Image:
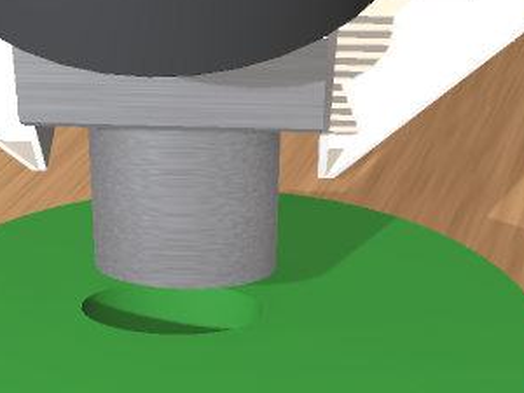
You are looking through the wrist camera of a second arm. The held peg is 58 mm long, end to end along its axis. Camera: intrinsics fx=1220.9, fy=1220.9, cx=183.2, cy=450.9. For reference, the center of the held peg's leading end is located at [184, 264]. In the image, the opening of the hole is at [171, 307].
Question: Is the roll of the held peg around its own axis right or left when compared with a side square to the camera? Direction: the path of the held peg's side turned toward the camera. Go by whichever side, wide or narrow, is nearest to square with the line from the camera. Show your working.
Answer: Across its leading end, its midline runs from [96, 261] to [274, 267]
Square to the camera, that would run from [95, 264] to [274, 263]
So it's rolled about 6° left
Answer: Left

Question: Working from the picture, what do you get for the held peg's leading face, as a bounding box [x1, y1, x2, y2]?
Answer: [95, 241, 274, 288]

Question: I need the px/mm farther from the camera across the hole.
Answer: 2.1

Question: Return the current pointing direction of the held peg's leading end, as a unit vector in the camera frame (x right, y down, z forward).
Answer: [0.01, 0.83, 0.56]

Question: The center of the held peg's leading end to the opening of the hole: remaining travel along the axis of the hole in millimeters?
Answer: 10.6 mm

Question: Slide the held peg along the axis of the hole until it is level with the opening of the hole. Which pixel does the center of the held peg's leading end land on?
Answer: [185, 307]
